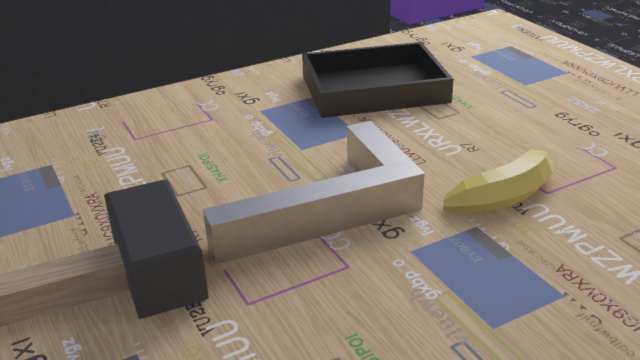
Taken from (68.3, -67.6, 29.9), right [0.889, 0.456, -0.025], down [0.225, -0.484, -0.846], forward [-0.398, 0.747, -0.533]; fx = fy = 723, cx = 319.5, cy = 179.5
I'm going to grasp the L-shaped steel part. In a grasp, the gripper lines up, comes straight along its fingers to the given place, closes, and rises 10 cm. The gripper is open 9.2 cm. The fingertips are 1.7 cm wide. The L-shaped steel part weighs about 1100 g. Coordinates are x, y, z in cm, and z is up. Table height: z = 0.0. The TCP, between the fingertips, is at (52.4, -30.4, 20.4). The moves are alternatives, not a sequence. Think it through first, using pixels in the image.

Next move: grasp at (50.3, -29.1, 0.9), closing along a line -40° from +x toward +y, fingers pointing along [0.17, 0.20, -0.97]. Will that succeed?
Open fingertips: (326, 176) and (381, 242)
Their height above the table: 0.9 cm
Way in: clear.
The fingers overlap it by 2.6 cm from their tips.
Width at the pads: 2.0 cm
Once gripped, the pads press on it head-on.
Weight: about 1100 g
Center of mass: (336, 193)
The pads can hold that.
Answer: Yes.

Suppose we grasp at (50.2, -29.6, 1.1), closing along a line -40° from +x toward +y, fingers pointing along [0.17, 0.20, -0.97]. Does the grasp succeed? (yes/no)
Open fingertips: (323, 176) and (378, 243)
Their height above the table: 1.1 cm
Way in: clear.
The fingers overlap it by 2.3 cm from their tips.
Width at the pads: 2.0 cm
Once gripped, the pads press on it head-on.
Weight: about 1100 g
Center of mass: (336, 193)
The pads can hold that.
Answer: yes

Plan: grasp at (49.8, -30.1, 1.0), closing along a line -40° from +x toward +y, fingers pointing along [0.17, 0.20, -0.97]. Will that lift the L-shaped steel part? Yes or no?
Open fingertips: (315, 179) and (369, 247)
Their height above the table: 1.0 cm
Way in: clear.
The fingers overlap it by 2.4 cm from their tips.
Width at the pads: 2.0 cm
Once gripped, the pads press on it head-on.
Weight: about 1100 g
Center of mass: (336, 193)
The pads can hold that.
Answer: Yes

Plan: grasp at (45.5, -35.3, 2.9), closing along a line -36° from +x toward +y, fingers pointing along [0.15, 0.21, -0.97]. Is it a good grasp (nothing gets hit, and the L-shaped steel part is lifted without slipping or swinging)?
Open fingertips: (222, 179) and (273, 250)
Their height above the table: 2.9 cm
Way in: clear.
The fingers overlap it by 0.4 cm from their tips.
Width at the pads: 2.0 cm
Once gripped, the pads press on it head-on.
Weight: about 1100 g
Center of mass: (336, 193)
That's more twist than the pads can resist.
Answer: No.

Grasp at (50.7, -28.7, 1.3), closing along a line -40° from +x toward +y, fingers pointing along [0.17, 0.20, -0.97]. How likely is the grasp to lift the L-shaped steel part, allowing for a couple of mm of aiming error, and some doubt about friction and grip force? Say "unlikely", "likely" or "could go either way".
Open fingertips: (334, 170) and (390, 236)
Their height above the table: 1.3 cm
Way in: clear.
The fingers overlap it by 2.1 cm from their tips.
Width at the pads: 2.0 cm
Once gripped, the pads press on it head-on.
Weight: about 1100 g
Center of mass: (336, 193)
The pads can hold that.
Answer: likely
